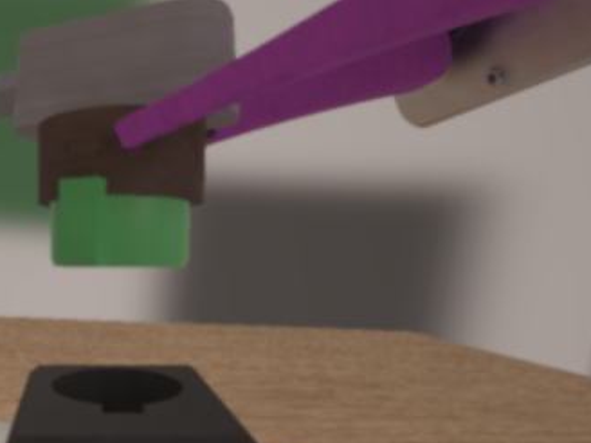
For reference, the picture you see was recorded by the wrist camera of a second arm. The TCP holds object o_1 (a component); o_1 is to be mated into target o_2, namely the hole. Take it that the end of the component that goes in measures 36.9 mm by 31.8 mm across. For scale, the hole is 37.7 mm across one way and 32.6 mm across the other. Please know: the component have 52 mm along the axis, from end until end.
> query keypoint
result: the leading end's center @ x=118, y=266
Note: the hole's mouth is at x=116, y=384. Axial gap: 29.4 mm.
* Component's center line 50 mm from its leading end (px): x=121, y=43
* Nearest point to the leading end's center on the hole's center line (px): x=118, y=265
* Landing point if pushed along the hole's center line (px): x=117, y=388
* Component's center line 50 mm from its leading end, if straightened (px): x=121, y=38
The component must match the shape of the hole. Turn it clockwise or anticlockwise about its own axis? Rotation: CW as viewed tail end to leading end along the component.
Anticlockwise
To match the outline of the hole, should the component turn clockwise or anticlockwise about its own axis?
Anticlockwise
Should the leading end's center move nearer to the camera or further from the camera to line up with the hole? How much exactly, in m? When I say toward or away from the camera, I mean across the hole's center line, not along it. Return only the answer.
Further, 0.003 m
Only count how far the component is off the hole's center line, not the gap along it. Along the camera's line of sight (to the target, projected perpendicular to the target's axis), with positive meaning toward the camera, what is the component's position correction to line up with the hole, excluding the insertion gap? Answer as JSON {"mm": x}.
{"mm": -3}
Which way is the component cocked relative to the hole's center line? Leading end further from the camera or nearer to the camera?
Nearer
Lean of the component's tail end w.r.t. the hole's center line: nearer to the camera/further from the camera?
Further
